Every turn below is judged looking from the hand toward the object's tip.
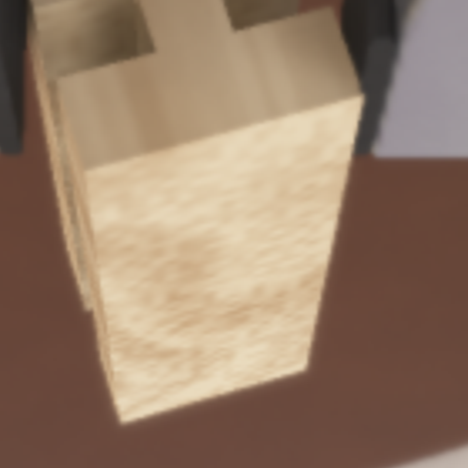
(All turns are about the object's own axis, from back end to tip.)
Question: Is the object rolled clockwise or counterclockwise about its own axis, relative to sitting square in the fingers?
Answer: counterclockwise
